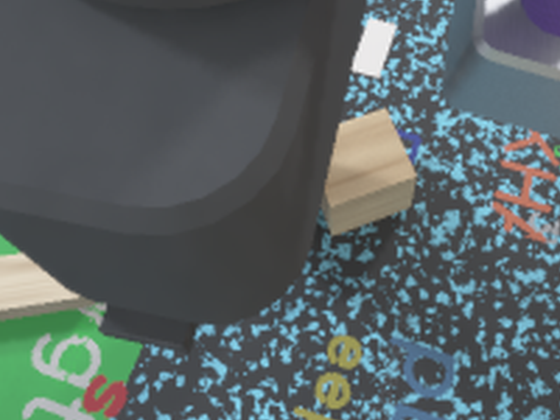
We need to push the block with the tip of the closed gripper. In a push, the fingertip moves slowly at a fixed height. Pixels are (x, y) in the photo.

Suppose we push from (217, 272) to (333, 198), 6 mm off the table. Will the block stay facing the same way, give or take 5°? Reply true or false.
true
